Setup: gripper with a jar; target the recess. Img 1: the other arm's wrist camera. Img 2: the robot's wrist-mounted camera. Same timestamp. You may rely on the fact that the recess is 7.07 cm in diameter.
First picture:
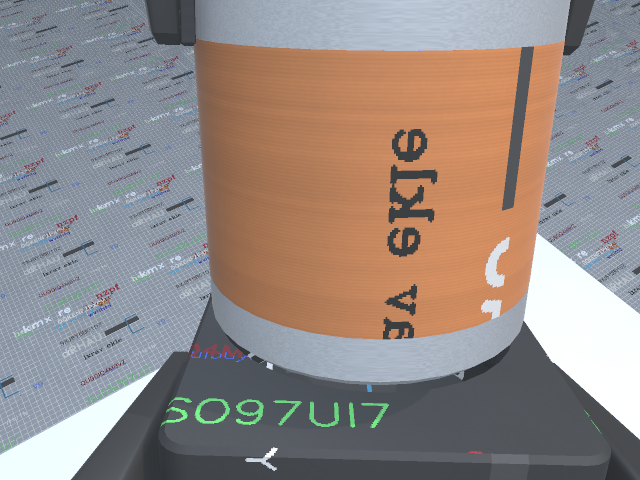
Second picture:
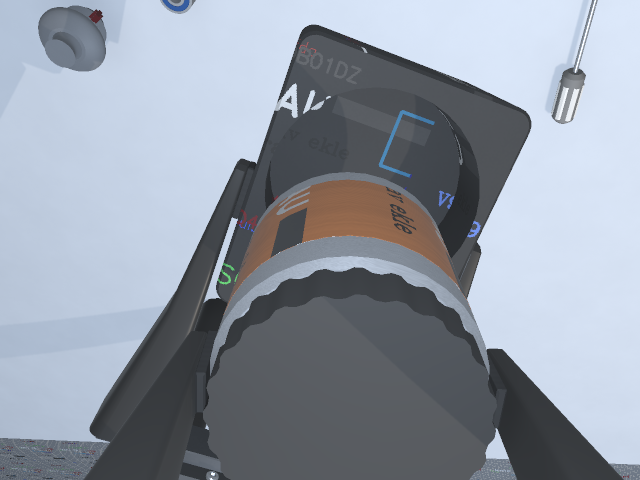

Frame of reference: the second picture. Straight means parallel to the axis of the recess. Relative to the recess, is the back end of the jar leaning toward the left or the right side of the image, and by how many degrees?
Toward the left side, 3 degrees

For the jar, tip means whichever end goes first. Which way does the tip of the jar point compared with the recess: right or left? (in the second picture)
Right

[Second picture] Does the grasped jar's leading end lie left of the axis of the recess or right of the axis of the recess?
Left

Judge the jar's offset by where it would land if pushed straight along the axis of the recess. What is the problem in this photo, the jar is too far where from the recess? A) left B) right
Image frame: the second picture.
A

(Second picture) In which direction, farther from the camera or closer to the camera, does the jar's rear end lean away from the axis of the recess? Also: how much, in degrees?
1° farther

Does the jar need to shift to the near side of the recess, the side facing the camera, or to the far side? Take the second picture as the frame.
near

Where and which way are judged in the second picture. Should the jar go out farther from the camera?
No

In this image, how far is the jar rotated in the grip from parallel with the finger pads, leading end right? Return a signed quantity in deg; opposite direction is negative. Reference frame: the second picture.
+3

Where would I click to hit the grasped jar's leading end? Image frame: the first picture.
(365, 301)

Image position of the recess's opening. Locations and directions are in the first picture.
(364, 310)

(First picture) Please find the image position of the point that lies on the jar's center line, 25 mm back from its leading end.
(369, 186)

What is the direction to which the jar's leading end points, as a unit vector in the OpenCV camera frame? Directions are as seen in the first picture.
[0.00, 0.93, 0.38]

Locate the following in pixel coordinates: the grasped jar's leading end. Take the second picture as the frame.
(346, 264)

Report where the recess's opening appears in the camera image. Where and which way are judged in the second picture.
(372, 197)

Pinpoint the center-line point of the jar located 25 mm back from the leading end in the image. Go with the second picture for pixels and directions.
(346, 301)

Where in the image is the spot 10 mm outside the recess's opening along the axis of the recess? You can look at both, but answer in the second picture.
(375, 206)

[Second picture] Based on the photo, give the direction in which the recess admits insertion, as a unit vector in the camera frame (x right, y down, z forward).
[-0.02, -0.35, 0.93]

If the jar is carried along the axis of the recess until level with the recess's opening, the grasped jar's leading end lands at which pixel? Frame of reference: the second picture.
(344, 250)

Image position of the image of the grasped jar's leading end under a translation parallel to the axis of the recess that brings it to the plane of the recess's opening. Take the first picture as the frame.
(361, 353)

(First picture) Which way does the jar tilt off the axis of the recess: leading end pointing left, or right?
Right

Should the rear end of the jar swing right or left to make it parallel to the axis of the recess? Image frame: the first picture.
Right
